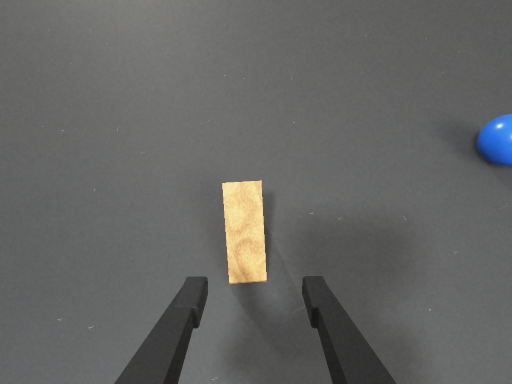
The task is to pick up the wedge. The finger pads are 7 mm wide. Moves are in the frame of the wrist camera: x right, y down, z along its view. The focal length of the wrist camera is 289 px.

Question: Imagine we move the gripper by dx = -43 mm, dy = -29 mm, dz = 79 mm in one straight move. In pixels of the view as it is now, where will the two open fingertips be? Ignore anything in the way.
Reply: (167, 209) and (225, 209)

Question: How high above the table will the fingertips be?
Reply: 22 mm

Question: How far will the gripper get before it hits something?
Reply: About 77 mm

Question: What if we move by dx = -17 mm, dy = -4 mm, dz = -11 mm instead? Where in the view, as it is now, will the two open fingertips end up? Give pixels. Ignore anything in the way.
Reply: (162, 285) and (265, 284)

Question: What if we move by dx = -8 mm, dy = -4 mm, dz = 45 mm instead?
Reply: (206, 254) and (276, 253)

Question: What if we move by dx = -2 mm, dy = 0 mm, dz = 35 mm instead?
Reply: (214, 265) and (288, 265)
